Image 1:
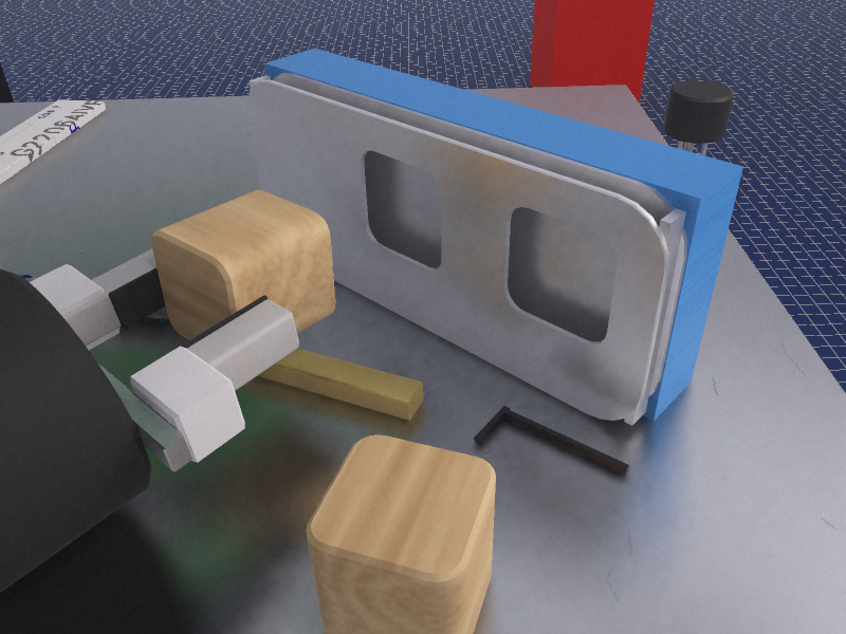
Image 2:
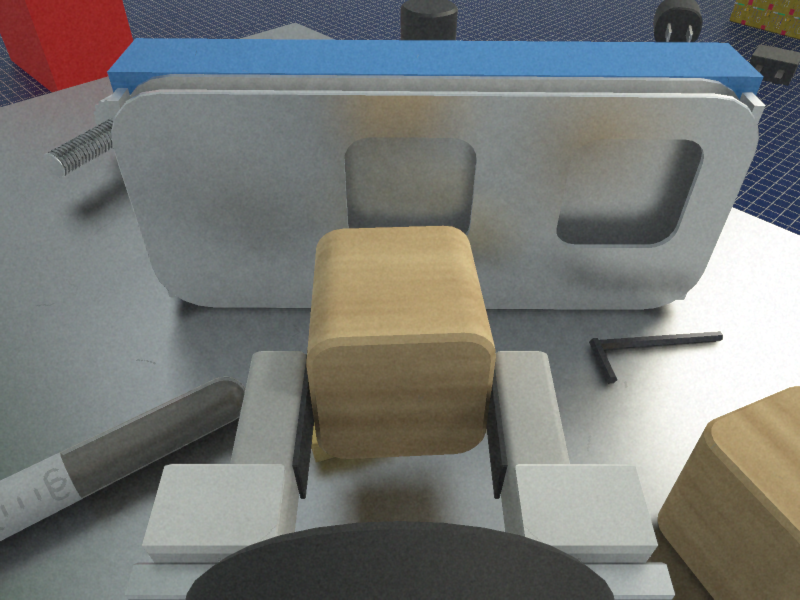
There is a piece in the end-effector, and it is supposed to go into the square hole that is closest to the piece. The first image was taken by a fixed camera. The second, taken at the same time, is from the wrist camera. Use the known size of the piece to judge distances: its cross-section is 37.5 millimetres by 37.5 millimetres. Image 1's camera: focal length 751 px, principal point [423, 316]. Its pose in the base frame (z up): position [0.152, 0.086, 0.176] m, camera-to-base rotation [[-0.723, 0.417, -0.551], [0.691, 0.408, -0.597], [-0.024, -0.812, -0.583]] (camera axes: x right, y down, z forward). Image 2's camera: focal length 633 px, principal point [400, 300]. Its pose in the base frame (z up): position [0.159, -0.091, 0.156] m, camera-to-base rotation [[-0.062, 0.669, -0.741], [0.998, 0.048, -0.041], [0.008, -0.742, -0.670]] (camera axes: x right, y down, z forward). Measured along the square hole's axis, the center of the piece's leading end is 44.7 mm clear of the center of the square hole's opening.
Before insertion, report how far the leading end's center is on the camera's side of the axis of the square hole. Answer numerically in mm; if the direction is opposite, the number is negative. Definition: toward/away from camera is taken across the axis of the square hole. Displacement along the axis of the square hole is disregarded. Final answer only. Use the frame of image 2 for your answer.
1.6
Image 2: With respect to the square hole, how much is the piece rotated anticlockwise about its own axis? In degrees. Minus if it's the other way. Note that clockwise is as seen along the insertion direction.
0
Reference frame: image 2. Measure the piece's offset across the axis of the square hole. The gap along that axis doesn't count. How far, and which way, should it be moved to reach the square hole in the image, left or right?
4.7 mm right
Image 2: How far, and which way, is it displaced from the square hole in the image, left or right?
4.7 mm left
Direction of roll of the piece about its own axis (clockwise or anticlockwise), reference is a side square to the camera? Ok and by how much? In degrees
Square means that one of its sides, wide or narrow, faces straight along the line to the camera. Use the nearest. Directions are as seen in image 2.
3° clockwise
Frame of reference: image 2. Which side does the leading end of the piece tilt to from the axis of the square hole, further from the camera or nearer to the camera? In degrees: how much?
2° further
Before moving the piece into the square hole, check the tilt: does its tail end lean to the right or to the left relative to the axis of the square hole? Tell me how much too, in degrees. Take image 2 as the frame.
3° right
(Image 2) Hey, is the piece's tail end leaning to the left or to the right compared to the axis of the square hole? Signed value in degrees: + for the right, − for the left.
3
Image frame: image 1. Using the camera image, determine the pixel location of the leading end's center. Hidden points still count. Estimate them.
[295, 251]
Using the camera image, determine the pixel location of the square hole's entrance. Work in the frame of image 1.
[400, 211]
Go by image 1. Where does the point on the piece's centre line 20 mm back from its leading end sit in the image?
[247, 275]
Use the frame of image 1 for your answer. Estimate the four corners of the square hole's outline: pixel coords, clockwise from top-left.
[358, 145], [440, 175], [441, 276], [366, 241]
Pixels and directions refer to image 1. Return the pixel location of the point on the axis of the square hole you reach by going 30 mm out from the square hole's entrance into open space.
[338, 243]
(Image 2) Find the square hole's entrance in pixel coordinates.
[409, 195]
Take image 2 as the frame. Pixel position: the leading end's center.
[393, 286]
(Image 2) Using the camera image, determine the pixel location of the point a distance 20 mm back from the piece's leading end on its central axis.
[397, 339]
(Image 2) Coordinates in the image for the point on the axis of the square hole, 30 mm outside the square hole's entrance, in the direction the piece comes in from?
[411, 255]
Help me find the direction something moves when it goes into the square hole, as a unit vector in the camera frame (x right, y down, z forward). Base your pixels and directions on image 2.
[0.00, -0.67, 0.74]
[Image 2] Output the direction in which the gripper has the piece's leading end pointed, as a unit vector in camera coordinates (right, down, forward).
[-0.05, -0.64, 0.77]
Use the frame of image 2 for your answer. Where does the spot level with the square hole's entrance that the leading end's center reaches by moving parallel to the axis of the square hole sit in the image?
[394, 191]
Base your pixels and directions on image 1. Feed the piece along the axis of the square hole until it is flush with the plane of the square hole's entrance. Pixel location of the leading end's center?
[390, 203]
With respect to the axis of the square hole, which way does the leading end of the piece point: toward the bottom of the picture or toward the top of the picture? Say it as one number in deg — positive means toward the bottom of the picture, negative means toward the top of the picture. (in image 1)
0
